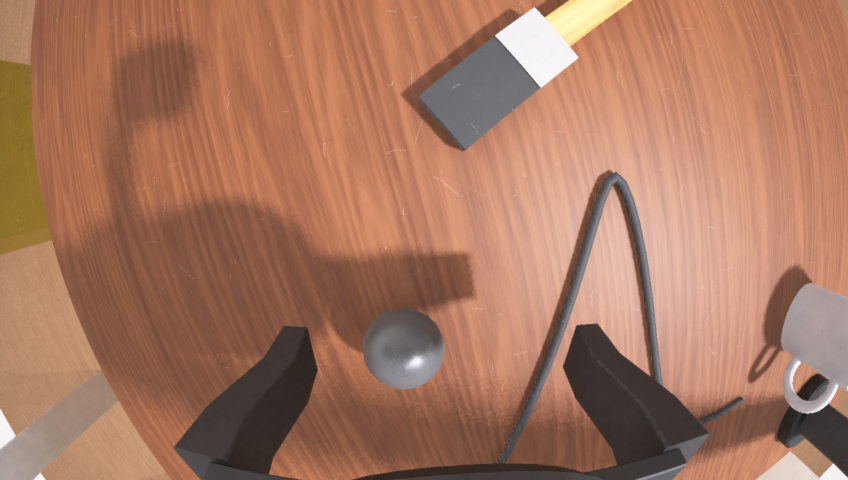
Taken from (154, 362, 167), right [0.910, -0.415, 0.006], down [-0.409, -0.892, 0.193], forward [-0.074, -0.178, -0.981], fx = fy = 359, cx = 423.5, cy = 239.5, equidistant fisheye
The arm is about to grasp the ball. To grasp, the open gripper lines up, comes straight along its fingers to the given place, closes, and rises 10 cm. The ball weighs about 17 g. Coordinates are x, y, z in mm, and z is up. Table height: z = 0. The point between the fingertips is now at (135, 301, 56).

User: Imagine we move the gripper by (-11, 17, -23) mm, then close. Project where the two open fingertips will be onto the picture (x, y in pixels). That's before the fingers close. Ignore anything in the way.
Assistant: (287, 298) and (514, 299)

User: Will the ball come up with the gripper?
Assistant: No.

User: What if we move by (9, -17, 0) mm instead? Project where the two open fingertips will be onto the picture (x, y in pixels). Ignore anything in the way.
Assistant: (355, 380) and (598, 370)

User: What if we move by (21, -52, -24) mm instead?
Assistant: (424, 400) and (612, 385)

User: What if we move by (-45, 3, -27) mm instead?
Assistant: (248, 347) and (449, 356)
